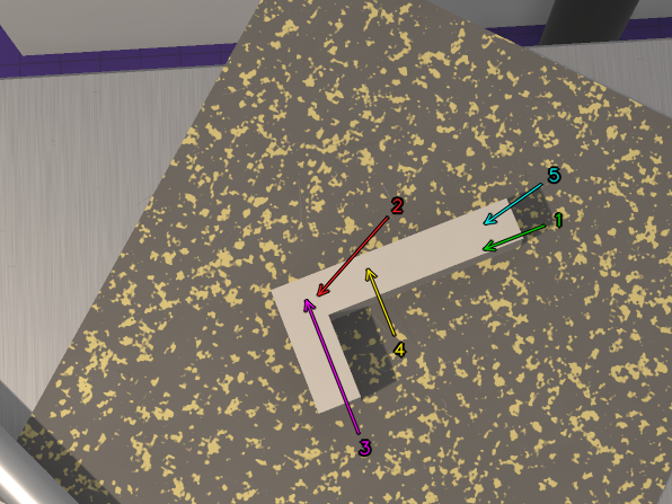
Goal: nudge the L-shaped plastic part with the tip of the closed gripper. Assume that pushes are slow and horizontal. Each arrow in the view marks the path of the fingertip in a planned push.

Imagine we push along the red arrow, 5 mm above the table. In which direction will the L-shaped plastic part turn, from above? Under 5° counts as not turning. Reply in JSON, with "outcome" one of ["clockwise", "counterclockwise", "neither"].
{"outcome": "counterclockwise"}
